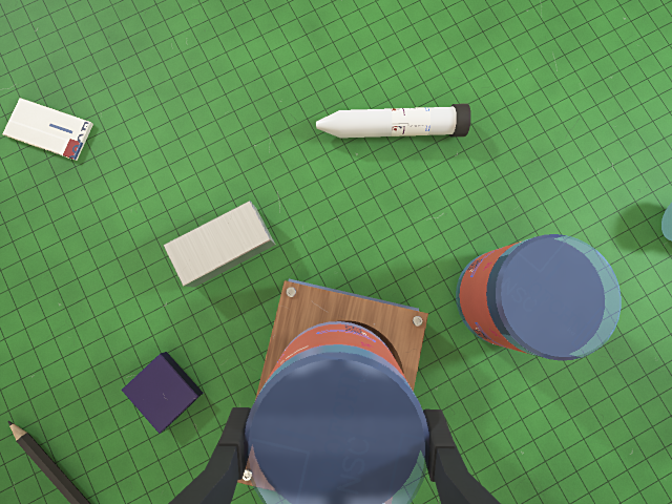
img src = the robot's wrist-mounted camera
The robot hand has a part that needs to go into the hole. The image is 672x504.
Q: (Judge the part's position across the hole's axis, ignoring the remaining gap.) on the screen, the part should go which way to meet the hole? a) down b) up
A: a
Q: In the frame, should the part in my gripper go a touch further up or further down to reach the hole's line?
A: down
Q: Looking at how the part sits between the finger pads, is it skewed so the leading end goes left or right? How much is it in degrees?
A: 0 degrees
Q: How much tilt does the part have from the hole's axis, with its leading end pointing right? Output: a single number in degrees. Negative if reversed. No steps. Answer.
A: 1
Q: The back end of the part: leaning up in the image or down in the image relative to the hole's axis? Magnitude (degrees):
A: Down, 6 degrees
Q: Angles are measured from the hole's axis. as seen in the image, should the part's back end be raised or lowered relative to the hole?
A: it should be raised.
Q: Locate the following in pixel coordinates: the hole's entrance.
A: [345, 380]
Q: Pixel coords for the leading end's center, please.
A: [337, 382]
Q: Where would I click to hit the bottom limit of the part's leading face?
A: [337, 441]
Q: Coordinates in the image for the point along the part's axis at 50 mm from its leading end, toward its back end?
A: [336, 423]
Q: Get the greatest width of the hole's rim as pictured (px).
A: 121 px
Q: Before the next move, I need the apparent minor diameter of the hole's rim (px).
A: 116 px
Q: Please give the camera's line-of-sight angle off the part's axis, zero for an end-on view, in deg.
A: 18 degrees
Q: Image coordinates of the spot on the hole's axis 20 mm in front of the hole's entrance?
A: [346, 387]
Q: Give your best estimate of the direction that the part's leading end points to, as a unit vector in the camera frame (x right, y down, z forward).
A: [0.01, 0.02, 1.00]
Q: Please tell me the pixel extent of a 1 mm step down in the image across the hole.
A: 1.9
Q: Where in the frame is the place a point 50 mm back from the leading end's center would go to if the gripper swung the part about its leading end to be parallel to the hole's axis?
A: [338, 409]
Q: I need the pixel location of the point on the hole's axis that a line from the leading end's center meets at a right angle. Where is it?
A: [346, 386]
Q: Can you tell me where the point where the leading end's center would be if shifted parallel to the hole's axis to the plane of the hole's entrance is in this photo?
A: [336, 377]
